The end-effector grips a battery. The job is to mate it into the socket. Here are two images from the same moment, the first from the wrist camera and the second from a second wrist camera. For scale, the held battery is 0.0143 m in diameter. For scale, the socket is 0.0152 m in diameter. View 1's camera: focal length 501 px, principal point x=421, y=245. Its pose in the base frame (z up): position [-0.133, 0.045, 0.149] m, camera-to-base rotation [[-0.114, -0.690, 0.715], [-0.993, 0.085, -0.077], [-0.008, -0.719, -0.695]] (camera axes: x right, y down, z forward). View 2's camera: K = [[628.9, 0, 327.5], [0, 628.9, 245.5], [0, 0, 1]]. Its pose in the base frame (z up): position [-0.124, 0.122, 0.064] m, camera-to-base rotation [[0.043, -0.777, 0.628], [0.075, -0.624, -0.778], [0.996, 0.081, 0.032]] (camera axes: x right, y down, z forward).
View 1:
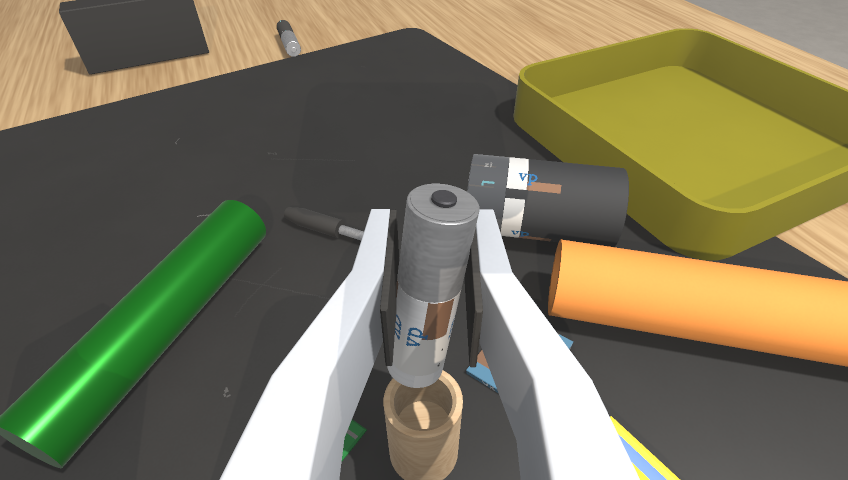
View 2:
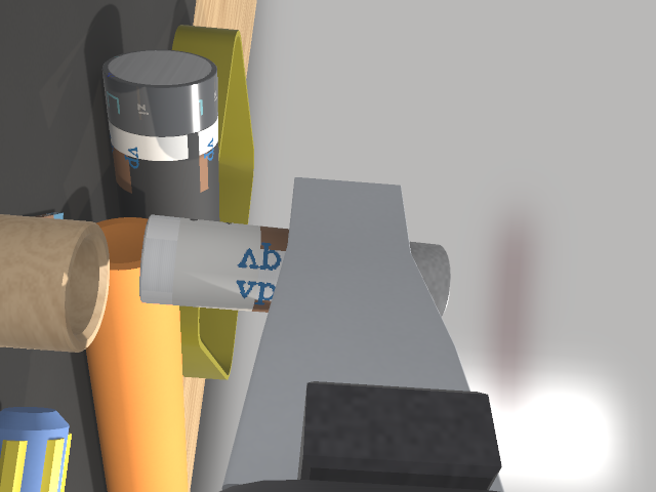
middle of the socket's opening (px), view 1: x=423, y=398
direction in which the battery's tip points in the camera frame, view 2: [-0.98, -0.10, -0.20]
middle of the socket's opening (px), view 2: x=89, y=286
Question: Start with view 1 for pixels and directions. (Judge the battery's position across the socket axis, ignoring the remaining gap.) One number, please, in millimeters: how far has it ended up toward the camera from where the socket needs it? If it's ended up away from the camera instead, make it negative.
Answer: -5.2 mm
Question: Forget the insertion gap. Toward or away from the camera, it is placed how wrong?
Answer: Too far away from the camera
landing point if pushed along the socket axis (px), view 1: x=415, y=381
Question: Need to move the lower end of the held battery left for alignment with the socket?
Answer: no
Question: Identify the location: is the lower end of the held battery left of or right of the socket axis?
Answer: left
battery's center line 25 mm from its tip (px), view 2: x=297, y=272
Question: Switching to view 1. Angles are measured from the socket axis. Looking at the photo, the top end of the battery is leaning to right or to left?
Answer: right
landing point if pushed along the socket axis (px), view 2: x=96, y=254
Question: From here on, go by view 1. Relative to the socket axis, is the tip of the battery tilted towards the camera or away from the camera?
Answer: towards
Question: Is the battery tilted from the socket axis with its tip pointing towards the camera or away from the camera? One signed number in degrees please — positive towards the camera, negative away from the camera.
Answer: 6
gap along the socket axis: 7.7 mm
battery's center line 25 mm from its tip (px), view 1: x=427, y=294
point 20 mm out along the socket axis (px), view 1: x=422, y=355
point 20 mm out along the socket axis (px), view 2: x=216, y=296
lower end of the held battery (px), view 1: x=414, y=365
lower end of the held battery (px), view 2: x=144, y=258
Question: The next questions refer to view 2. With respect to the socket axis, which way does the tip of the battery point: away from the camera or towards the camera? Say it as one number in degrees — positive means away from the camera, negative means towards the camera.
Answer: -9
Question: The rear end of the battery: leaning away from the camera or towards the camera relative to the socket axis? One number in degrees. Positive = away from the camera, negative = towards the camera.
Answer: 9
